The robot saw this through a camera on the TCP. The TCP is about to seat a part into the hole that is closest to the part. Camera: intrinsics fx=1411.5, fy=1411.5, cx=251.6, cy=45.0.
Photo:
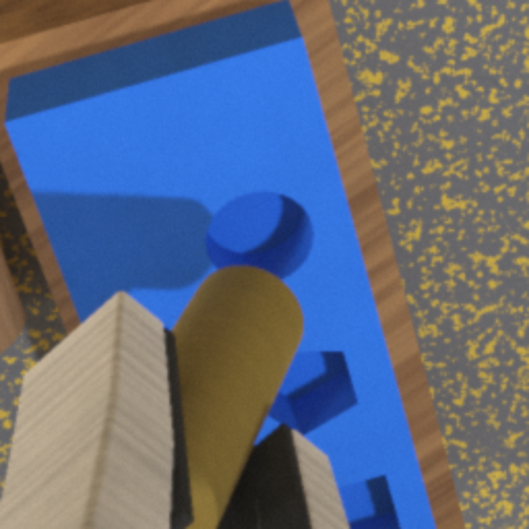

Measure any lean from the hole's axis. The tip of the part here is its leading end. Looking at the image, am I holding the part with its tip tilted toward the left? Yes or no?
No

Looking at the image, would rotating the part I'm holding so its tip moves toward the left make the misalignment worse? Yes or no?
No

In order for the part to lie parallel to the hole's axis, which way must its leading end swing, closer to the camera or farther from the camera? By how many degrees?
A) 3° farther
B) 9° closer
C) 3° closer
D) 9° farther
B

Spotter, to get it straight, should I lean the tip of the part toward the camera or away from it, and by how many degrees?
Toward the camera, 9°

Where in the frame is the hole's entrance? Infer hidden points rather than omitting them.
[260, 239]

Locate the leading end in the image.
[247, 317]

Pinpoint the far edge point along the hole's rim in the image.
[268, 283]

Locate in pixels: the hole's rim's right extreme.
[313, 228]

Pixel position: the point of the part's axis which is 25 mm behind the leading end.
[196, 412]

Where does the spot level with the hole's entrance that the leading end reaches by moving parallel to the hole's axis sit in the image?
[233, 240]
